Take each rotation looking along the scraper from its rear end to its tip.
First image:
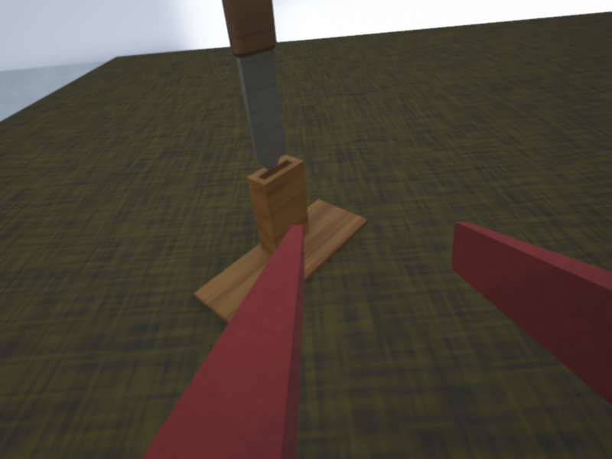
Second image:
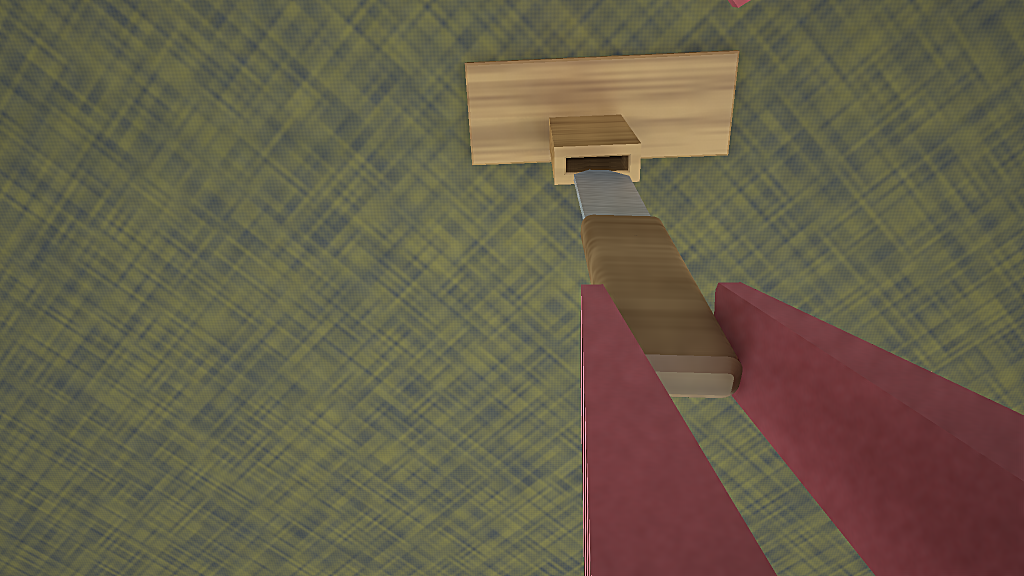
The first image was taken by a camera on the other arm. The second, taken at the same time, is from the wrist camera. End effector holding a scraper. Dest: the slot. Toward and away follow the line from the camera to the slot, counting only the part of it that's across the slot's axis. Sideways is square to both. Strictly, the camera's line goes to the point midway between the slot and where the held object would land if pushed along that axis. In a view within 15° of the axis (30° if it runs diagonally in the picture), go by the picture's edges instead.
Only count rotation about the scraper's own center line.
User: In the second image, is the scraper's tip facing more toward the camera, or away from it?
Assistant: away
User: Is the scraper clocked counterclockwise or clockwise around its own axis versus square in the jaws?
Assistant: clockwise
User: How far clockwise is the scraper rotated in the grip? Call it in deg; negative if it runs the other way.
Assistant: 2.8
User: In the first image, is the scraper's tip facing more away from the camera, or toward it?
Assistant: away
